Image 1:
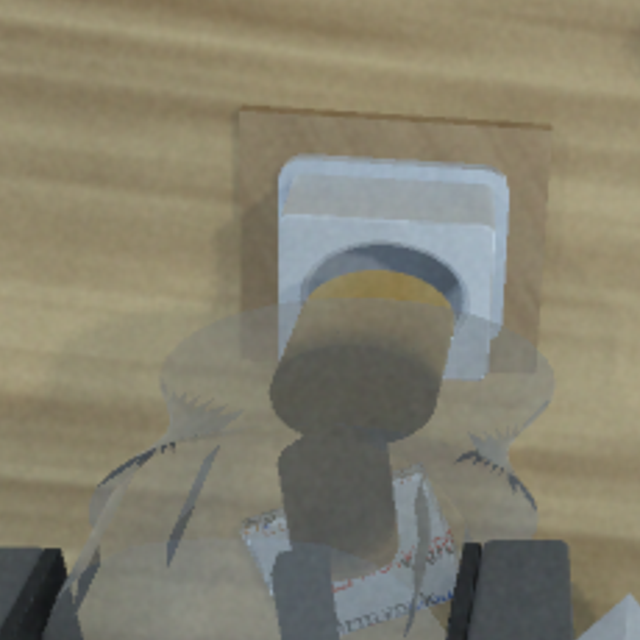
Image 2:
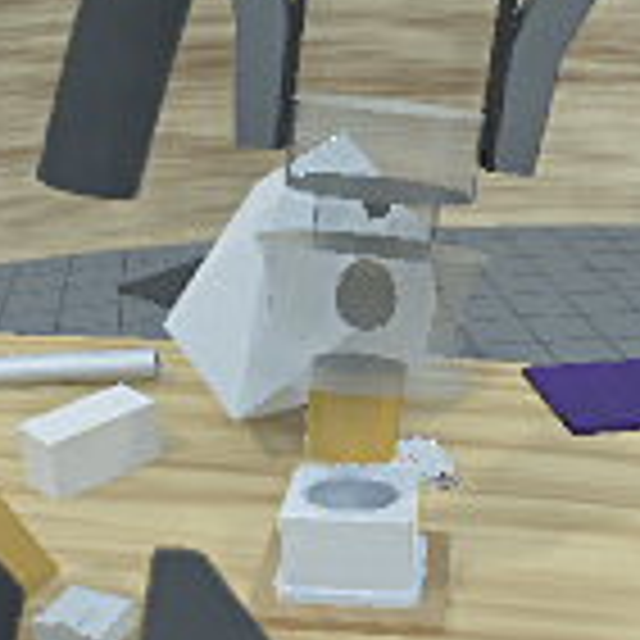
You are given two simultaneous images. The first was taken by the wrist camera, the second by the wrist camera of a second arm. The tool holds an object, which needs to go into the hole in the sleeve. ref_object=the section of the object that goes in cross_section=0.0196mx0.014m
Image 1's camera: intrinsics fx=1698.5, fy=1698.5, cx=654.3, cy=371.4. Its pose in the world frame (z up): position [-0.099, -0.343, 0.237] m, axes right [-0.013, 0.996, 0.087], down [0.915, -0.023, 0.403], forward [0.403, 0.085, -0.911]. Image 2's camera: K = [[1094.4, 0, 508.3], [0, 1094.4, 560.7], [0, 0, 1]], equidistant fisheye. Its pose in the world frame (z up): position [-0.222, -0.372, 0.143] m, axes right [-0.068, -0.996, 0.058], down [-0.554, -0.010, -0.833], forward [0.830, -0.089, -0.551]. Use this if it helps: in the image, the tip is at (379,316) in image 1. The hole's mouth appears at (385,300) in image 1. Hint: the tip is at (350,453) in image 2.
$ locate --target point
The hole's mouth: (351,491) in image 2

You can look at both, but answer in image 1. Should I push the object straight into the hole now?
No. Swing the object's tail end 4° to the right and 7° toward the viewer, pivoting on its tip. Turn it 7° clockwise, as seen from its tail end. Shift the object 1.8 mm away from the viewer. Then guide it straight in.
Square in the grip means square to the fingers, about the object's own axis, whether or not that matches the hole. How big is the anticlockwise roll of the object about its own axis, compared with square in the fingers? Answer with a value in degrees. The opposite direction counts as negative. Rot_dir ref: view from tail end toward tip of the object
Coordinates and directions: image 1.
0
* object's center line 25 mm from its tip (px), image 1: (345,418)
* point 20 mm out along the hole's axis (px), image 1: (375,360)
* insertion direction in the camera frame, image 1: [-0.09, -0.40, 0.91]
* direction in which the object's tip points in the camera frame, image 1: [0.01, -0.50, 0.87]
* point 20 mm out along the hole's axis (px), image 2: (349,408)
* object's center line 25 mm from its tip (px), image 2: (361,340)
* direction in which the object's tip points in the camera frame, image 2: [-0.15, 0.88, 0.45]
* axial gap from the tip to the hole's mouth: 10.4 mm
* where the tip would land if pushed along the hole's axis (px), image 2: (351,496)
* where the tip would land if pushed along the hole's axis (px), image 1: (383,287)
